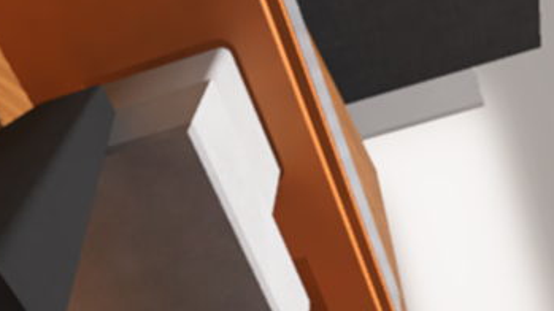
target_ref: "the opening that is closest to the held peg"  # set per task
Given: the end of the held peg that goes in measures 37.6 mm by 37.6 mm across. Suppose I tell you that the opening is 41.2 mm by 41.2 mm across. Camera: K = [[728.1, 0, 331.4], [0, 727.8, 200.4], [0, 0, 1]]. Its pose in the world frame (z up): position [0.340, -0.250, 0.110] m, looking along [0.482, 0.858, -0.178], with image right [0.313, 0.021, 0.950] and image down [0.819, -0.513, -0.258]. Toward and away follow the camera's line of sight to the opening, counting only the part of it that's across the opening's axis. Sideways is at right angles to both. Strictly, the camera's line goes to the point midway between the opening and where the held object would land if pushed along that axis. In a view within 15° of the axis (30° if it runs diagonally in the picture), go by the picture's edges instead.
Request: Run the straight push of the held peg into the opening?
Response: Yes. It's lined up and straight, so push it straight in.
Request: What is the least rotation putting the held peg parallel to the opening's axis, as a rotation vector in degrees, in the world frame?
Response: [0, 0, 0]
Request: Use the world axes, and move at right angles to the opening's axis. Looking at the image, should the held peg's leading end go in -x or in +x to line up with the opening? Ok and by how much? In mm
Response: 0.2 mm -x
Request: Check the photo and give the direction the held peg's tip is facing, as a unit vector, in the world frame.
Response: [0.00, 1.00, 0.01]
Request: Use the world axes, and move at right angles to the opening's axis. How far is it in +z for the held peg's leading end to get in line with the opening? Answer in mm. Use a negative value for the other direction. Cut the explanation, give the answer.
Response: -0.6
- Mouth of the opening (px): (186, 132)
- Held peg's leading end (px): (187, 134)
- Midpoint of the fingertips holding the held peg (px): (149, 237)
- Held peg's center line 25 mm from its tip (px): (165, 183)
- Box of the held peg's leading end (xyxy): [86, 45, 281, 213]
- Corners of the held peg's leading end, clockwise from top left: (86, 90), (227, 45), (281, 177), (152, 213)
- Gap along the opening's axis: 1.4 mm
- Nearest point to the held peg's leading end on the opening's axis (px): (185, 134)
